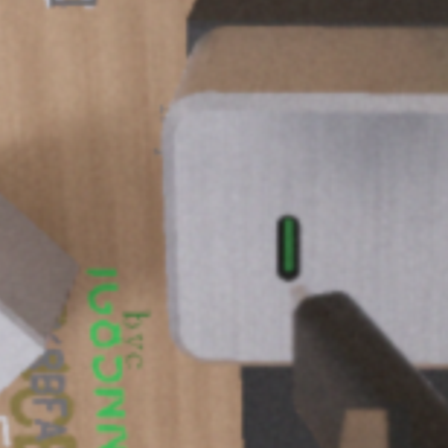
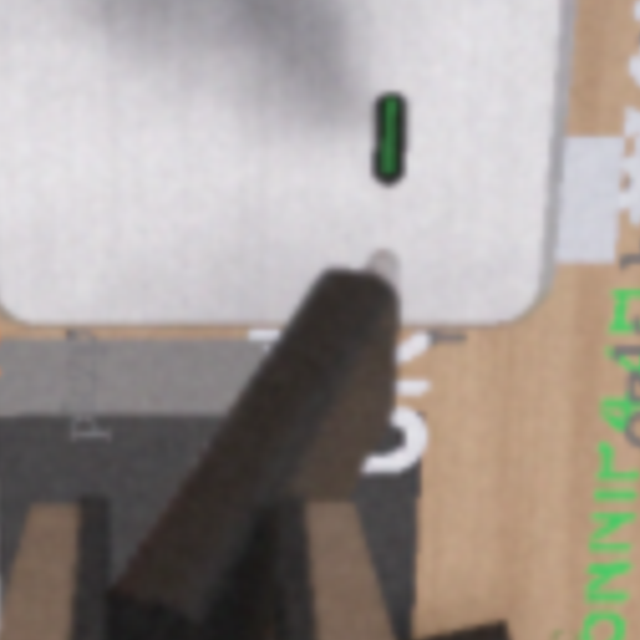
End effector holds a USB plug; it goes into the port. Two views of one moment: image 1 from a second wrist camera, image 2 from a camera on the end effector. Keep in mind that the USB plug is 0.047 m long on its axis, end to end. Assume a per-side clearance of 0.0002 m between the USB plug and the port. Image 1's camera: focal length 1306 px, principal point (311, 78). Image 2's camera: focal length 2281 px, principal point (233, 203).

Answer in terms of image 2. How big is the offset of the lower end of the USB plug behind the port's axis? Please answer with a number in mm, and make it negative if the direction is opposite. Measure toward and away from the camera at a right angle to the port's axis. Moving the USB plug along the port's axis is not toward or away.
2.1
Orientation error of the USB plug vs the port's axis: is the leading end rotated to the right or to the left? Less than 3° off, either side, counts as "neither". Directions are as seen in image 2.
Right
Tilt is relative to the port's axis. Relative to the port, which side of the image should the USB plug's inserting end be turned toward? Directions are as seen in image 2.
Left
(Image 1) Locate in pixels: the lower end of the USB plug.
(298, 320)
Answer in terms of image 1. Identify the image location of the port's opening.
(288, 248)
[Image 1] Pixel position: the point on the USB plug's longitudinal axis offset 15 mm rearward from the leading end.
(352, 390)
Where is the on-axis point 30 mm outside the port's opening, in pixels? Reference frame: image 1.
(274, 383)
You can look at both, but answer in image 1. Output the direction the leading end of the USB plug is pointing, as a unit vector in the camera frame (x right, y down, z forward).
[-0.33, -0.25, 0.91]
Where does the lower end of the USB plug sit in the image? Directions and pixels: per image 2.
(385, 296)
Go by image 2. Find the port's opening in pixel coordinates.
(390, 139)
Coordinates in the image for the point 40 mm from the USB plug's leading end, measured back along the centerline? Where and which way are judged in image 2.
(191, 618)
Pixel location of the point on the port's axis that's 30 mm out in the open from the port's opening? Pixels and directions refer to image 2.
(425, 314)
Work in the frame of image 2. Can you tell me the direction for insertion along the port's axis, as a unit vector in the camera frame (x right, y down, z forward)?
[-0.02, -0.44, 0.90]
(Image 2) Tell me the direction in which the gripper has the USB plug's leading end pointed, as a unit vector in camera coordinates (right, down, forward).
[0.34, -0.44, 0.83]
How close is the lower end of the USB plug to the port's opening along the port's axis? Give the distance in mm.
22.4 mm
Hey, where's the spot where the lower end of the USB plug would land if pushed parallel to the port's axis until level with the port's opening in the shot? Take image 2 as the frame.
(363, 168)
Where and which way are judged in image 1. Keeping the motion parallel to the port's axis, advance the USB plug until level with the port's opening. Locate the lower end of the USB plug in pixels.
(306, 228)
